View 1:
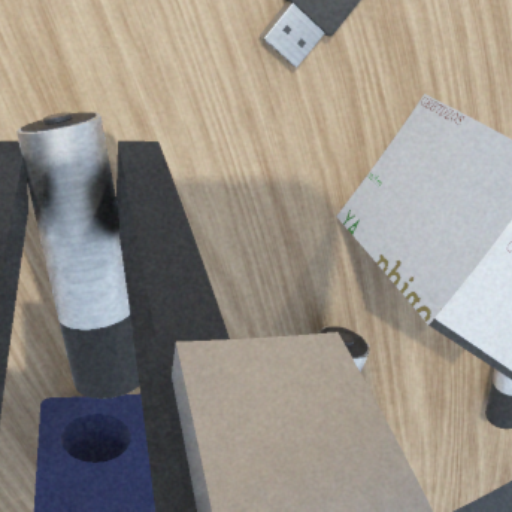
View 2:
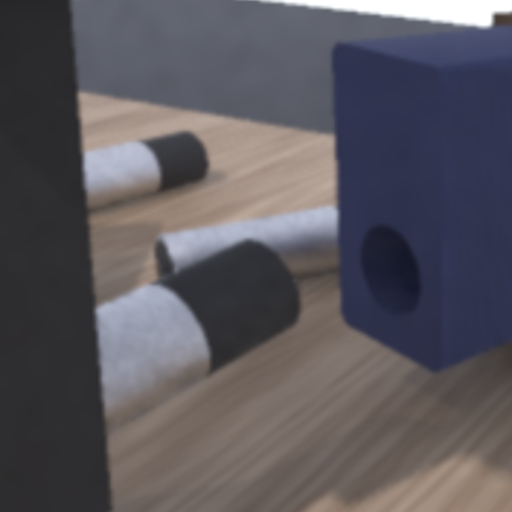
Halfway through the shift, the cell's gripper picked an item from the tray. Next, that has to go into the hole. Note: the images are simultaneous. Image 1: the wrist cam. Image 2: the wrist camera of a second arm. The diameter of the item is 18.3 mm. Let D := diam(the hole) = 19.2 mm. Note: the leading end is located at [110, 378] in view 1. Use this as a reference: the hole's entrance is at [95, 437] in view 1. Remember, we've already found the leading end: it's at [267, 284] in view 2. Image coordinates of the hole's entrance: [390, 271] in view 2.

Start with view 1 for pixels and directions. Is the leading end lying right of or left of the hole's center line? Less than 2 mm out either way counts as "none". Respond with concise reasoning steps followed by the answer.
Leading end at [110, 378], hole at [95, 437]
Gap along the axis ≈ 24.4 mm
Pushed straight in, it lands at [111, 444]
Its miss has a component of 15.3 px right
Scale that way ≈ 3.68 px/mm
Offset = 15.3 / 3.68 = 4.2 mm
=> Right

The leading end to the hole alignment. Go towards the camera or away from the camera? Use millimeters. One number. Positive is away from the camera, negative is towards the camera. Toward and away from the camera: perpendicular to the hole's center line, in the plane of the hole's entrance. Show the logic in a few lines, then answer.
View 1: leading end at [110, 378], hole at [95, 437]
View 2: leading end at [267, 284], hole at [390, 271]
Let g be the gap along the axis, d the offset away from view 1's camera, and s the offset to the right in view 1
s ≈ 4.1 mm
In view 1 it looks 14.8 mm out along the axis: 0.69 g + 0.72 d - 0.01 s = 14.8
In view 2 it looks -4.6 mm across the axis (down is positive): 0.87 d - 0.49 s = -4.6
Solving: g = 24.6 mm, d = -3.0 mm
=> 3.0

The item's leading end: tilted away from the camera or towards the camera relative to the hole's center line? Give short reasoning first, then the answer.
If it were straight, the item would be seen about 49° from end-on
It's seen about 57° from end-on
Its back end leans 57 - 49 = 8° away from the camera, so its leading end points towards the camera
=> Towards

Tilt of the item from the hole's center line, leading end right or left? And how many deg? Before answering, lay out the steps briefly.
Leading end at [110, 378]
50 mm back along its center line: [71, 187]
If it were straight, that would be at [107, 193]
The difference has a component of 35.7 px left
At about 4.69 px/mm, that's 35.7 / 4.69 = 7.6 mm
Its back end leans asin(7.6 / 50) = 9° that way, so its leading end points right
=> Right, 9 degrees
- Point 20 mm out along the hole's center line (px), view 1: [94, 384]
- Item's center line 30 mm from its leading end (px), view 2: [115, 364]
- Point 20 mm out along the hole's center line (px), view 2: [301, 299]
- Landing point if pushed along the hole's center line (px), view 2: [377, 251]
